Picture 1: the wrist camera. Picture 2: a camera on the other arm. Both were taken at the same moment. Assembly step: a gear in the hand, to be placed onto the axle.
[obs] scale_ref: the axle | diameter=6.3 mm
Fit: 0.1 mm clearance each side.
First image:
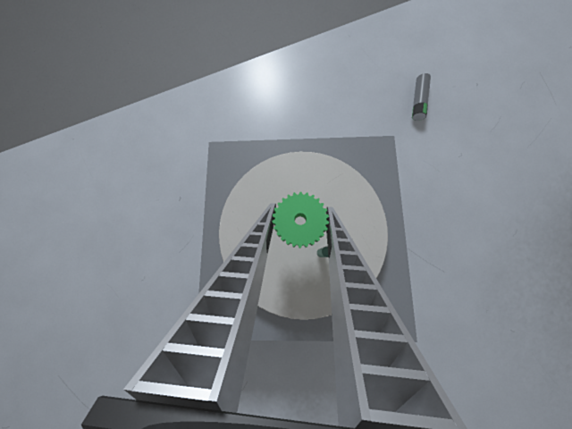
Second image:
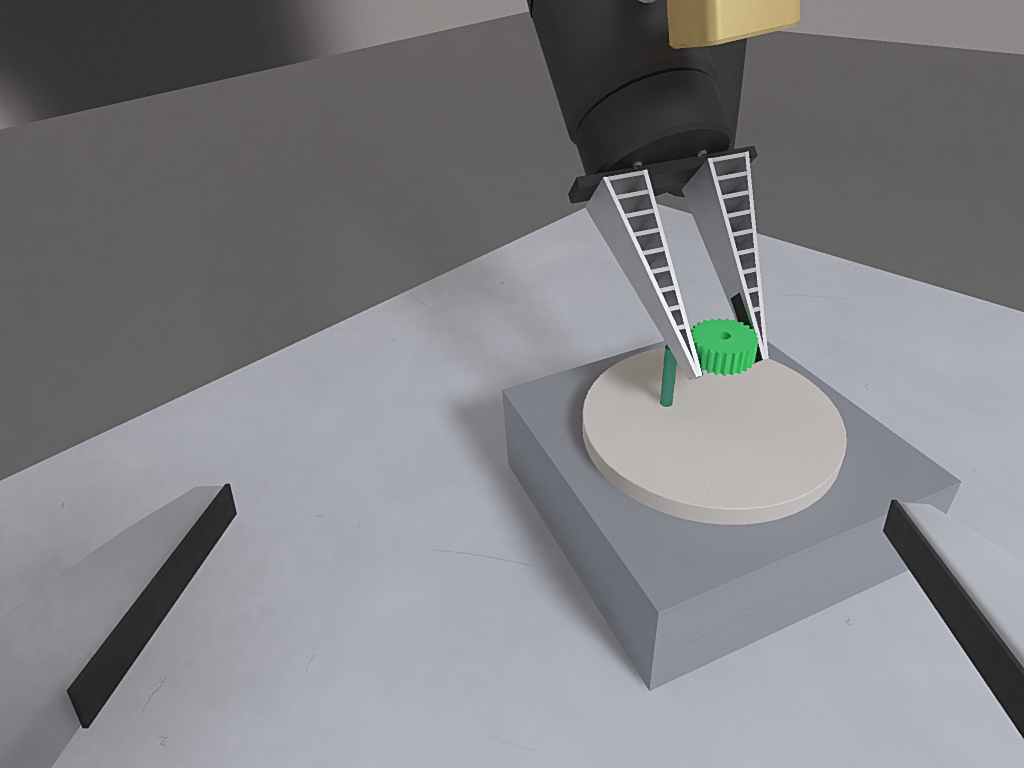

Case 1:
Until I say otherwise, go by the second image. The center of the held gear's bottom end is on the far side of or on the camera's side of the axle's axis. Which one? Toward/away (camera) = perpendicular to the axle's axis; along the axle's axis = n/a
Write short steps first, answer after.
Leading end at (720, 356), axle at (671, 347)
Gap along the axis ≈ 0.2 mm
Pushed straight on, it lands at (720, 356)
Its miss has a component of 4.7 px towards the camera
Scale that way ≈ 1.18 px/mm
Offset = 4.7 / 1.18 = 4.0 mm
Answer: camera's side
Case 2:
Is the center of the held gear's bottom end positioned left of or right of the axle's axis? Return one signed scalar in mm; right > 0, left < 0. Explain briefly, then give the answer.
Leading end at (720, 356), axle at (671, 347)
Gap along the axis ≈ 0.2 mm
Pushed straight on, it lands at (720, 356)
Its miss has a component of 49.3 px right
Scale that way ≈ 2.18 px/mm
Offset = 49.3 / 2.18 = 22.6 mm
Answer: +22.6
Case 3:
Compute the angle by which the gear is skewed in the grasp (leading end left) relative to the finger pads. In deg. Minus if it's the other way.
0
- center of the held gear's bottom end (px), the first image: (300, 222)
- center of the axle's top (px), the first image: (327, 251)
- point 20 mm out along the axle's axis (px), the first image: (332, 250)
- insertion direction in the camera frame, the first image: [0.05, 0.19, 0.98]
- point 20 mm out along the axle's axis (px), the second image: (675, 311)
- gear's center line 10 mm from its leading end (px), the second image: (723, 338)
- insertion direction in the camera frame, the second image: [0.06, 0.80, 0.60]
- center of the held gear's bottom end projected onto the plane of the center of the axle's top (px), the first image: (300, 222)
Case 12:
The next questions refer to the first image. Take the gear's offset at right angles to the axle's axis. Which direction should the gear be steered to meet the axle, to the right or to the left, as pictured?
It should be steered to the right.
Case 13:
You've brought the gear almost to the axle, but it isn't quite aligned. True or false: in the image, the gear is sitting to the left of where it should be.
True
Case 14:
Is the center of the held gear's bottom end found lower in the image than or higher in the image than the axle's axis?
higher
